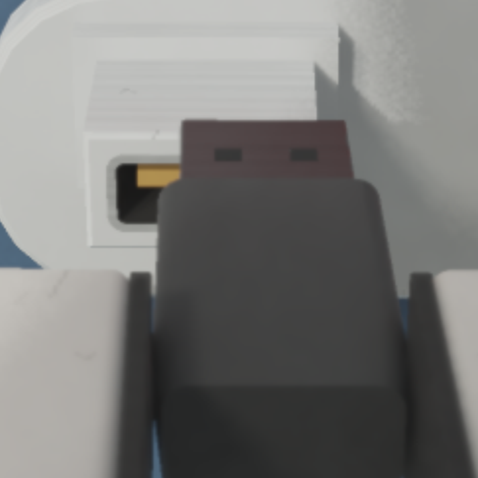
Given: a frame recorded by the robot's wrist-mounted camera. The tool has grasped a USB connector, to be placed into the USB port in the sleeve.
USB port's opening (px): (200, 194)
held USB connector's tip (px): (262, 145)
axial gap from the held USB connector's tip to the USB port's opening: 2.3 mm
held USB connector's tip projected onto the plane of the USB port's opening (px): (262, 130)
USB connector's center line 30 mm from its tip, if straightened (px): (262, 389)
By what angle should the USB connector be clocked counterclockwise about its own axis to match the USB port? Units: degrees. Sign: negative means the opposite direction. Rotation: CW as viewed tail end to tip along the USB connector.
1
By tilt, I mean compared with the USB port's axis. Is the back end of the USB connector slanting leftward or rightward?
It slants rightward.
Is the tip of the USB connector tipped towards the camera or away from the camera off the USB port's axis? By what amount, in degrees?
away, 1°
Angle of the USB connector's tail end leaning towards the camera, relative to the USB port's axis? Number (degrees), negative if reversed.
1
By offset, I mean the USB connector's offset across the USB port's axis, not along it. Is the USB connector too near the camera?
Yes
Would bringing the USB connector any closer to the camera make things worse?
Yes
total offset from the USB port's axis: 7.1 mm
